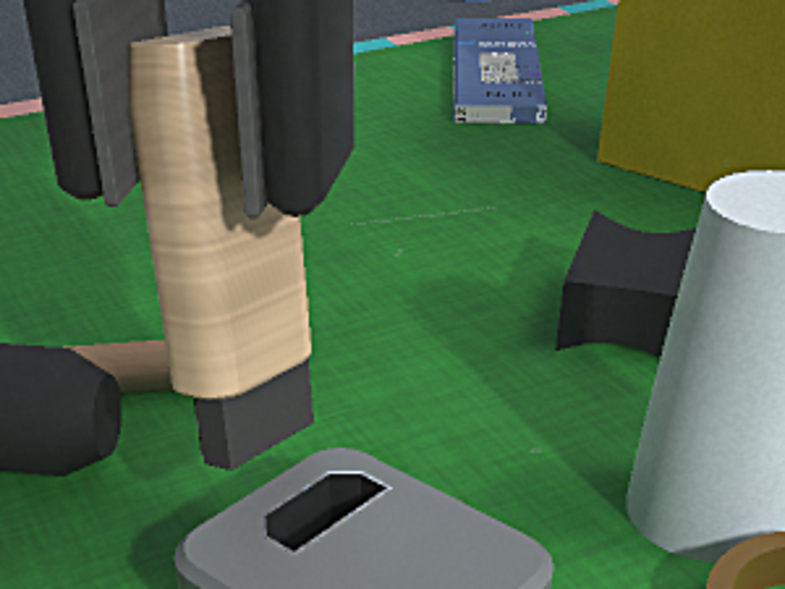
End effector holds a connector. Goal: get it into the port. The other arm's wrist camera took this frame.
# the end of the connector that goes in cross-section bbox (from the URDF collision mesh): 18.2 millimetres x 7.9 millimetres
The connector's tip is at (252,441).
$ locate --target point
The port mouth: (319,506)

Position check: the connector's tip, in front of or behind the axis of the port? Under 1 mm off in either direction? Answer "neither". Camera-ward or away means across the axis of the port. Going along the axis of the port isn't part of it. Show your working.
Leading end at (252,441), port at (319,506)
Gap along the axis ≈ 4.9 mm
Pushed straight in, it lands at (255,470)
Its miss has a component of 39.9 px away from the viewer
Scale that way ≈ 4.27 px/mm
Offset = 39.9 / 4.27 = 9.3 mm
Answer: behind
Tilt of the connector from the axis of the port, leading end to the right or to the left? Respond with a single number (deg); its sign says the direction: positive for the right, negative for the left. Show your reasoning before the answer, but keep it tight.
Leading end at (252,441)
50 mm back along its center line: (204,46)
If it were straight, that would be at (220,64)
The difference has a component of 17.3 px to the left
At about 8.8 px/mm, that's 17.3 / 8.8 = 2.0 mm
Its back end leans asin(2.0 / 50) = 2° that way, so its leading end points to the right
Answer: 2
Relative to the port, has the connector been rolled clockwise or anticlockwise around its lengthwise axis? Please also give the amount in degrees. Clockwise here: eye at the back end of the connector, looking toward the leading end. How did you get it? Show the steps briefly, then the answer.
Across its leading end, its midline runs from (231,436) to (274,447)
Matched to the port, that would run from (233,435) to (272,448)
So it's rolled about 7° anticlockwise
Answer: 7 degrees anticlockwise
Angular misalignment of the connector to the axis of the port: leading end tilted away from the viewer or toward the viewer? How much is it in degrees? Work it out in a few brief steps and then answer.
If it were straight, the connector would be seen about 56° from end-on
It's seen about 67° from end-on
Its back end leans 67 - 56 = 11° away from the viewer, so its leading end points toward the viewer
Answer: 11 degrees toward
